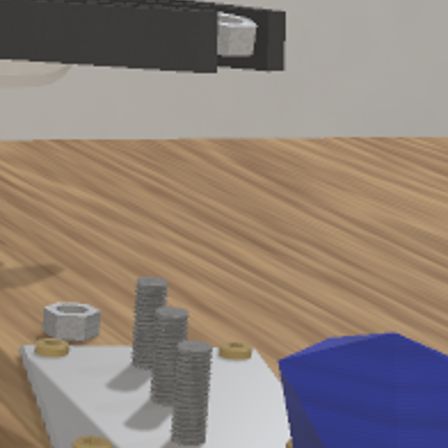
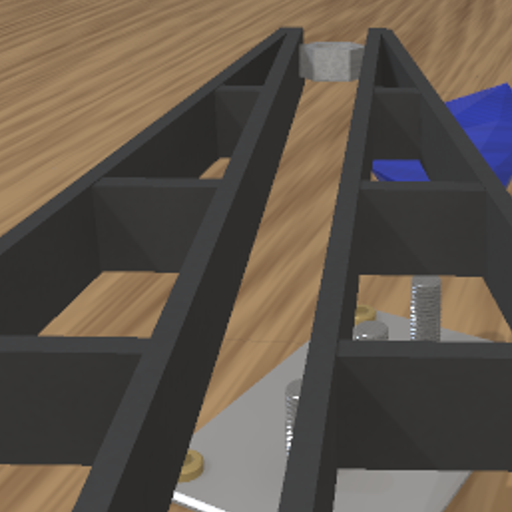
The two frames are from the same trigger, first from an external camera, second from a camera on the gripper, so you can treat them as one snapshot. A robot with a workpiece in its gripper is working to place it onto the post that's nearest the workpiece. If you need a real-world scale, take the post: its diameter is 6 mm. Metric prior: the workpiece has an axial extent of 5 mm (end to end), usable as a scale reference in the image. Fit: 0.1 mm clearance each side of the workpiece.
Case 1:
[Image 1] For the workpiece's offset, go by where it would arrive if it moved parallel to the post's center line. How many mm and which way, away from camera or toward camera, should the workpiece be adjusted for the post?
4 mm toward the camera.
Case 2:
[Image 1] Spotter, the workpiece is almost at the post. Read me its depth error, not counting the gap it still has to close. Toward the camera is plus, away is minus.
-4 mm
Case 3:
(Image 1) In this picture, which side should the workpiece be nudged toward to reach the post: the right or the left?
It should be nudged toward the left.
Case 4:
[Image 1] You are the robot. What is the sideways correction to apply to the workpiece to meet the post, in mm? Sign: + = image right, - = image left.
-5 mm
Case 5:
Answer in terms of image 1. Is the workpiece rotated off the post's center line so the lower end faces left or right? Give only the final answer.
left
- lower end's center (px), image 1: [221, 49]
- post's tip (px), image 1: [172, 310]
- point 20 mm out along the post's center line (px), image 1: [180, 195]
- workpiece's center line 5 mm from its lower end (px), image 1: [225, 19]
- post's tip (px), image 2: [371, 328]
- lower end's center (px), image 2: [332, 77]
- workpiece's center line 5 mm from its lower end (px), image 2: [332, 46]
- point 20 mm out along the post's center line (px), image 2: [371, 220]
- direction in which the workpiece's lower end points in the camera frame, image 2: [-0.02, 0.99, 0.16]
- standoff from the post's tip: 45 mm
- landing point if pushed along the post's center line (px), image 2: [334, 326]
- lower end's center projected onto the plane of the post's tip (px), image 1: [202, 307]
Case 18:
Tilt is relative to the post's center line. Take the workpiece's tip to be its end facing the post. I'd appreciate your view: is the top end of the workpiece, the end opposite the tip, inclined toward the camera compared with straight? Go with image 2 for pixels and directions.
No
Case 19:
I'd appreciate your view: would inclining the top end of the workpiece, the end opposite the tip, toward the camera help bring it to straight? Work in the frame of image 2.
Yes
